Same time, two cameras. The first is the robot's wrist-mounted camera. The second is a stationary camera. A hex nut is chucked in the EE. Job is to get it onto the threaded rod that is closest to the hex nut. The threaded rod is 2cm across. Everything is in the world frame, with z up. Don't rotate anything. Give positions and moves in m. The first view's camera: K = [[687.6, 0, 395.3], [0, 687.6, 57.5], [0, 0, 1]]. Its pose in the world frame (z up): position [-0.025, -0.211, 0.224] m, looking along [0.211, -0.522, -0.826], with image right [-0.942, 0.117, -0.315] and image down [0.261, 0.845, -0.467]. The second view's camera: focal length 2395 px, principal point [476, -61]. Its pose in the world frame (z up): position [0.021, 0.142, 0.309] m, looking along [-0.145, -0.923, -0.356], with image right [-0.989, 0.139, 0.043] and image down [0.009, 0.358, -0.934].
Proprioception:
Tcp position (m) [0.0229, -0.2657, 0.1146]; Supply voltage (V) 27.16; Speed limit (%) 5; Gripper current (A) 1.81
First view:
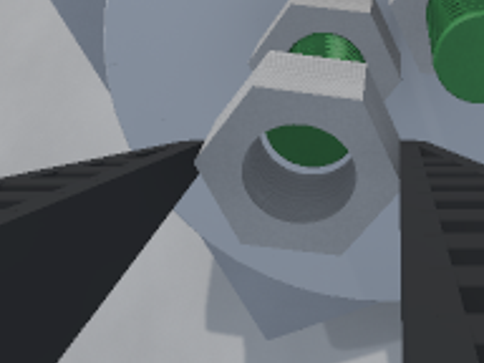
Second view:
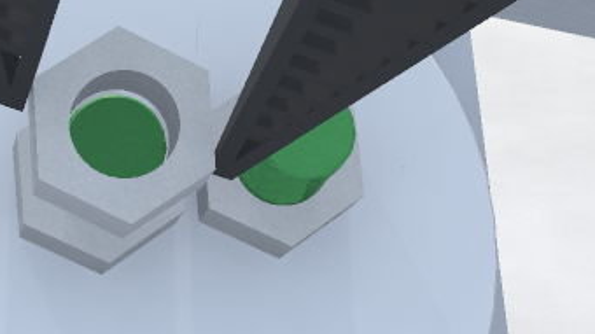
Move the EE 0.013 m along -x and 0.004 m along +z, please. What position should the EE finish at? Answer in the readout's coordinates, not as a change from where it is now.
[0.0099, -0.2657, 0.1186]
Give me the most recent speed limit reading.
5%
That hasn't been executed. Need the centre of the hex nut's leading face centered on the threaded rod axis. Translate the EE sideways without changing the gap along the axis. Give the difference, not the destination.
[0.0000, 0.0000, 0.0000]
